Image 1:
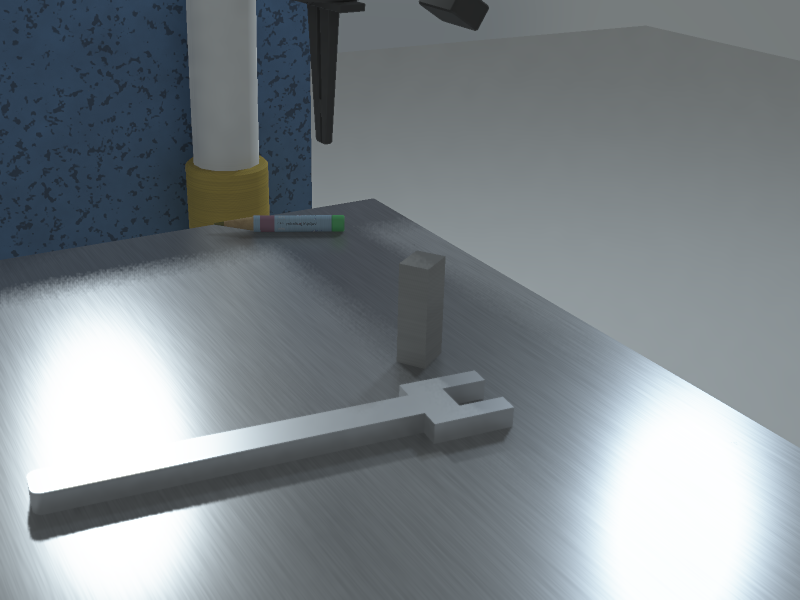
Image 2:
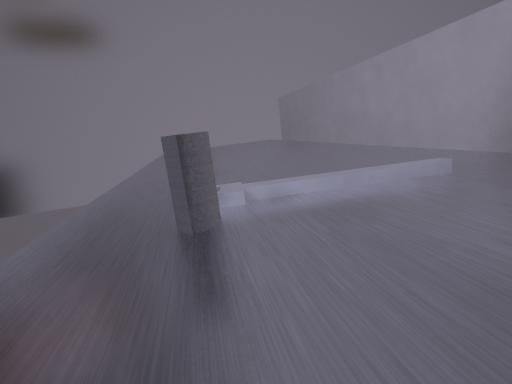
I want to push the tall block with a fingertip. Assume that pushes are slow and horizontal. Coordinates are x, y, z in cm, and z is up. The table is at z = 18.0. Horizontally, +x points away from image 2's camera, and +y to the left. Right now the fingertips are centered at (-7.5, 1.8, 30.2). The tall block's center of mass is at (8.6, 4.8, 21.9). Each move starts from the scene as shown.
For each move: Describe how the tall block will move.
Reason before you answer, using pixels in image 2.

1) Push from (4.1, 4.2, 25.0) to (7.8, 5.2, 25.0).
Center of mass: (192, 182)
Path: (178, 147) to (178, 145)
The push is 7.0 cm up, and the edge of the base is 1.9 cm past the center of mass.
Tipping takes table friction over about 0.3, and most tables have more.
Answer: It starts to tip over.

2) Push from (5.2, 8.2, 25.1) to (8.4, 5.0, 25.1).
Center of mass: (192, 182)
Path: (123, 150) to (181, 143)
The push is 7.1 cm up, and the edge of the base is 1.5 cm past the center of mass.
Tipping takes table friction over about 0.2, and most tables have more.
Answer: It starts to tip over.
